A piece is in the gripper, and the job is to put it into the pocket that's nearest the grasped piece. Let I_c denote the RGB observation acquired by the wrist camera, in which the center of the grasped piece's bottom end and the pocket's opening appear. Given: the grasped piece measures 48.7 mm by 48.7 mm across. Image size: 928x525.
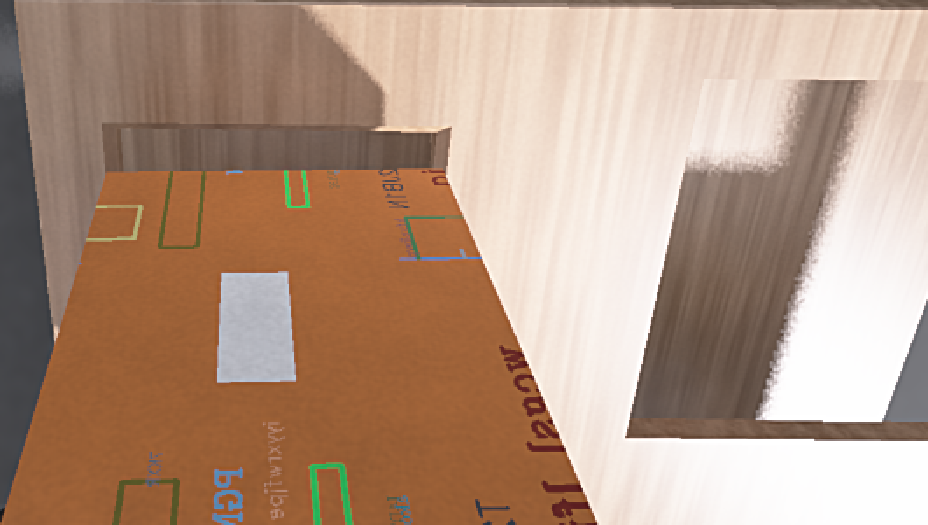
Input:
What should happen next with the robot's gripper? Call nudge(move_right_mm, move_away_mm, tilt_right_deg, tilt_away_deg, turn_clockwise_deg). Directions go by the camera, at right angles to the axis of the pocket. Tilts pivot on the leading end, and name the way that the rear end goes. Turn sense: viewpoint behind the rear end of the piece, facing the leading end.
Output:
nudge(0.0, -0.5, -2, -1, 0)

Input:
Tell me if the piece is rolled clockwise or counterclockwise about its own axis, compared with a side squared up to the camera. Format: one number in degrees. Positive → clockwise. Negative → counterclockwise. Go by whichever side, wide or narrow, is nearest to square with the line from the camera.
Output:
+3

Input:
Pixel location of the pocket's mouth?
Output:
(275, 271)

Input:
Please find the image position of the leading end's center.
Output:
(274, 305)

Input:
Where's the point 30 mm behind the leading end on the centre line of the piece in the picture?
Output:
(282, 455)

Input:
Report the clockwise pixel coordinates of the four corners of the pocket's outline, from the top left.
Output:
(114, 133), (438, 137), (415, 392), (133, 388)

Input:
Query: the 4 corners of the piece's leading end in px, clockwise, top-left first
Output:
(110, 173), (438, 170), (414, 418), (131, 423)

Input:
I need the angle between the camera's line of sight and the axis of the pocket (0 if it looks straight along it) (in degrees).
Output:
34 degrees

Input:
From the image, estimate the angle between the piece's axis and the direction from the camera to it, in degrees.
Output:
38 degrees

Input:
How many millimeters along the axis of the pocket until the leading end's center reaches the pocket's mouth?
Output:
8.4 mm

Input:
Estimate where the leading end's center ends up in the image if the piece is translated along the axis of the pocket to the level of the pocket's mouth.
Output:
(275, 274)
